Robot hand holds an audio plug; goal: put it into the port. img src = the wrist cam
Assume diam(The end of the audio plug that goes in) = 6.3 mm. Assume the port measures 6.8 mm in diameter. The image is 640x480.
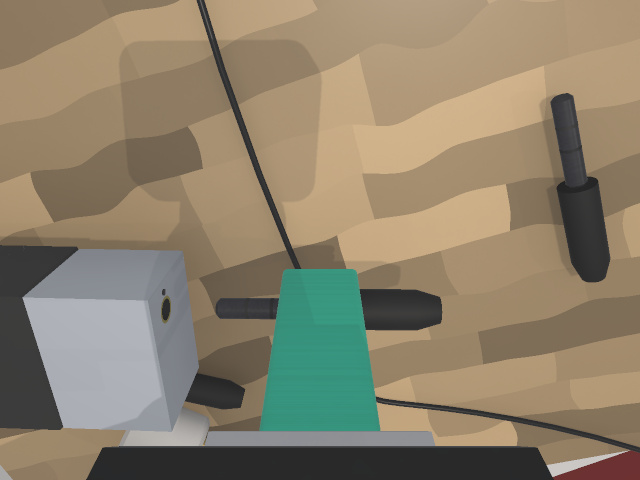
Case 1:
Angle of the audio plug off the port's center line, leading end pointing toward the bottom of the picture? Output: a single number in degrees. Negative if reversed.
1
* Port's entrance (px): (166, 309)
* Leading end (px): (217, 308)
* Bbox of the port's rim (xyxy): [161, 298, 170, 320]
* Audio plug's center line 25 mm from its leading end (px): (299, 308)
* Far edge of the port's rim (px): (170, 309)
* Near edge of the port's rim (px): (161, 309)
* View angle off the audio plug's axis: 74°
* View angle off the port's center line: 70°
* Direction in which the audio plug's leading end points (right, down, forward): [-1.00, 0.00, 0.07]
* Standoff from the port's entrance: 16.4 mm
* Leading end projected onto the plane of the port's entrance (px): (164, 306)
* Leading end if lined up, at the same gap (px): (218, 310)
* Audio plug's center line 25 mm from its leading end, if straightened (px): (299, 310)
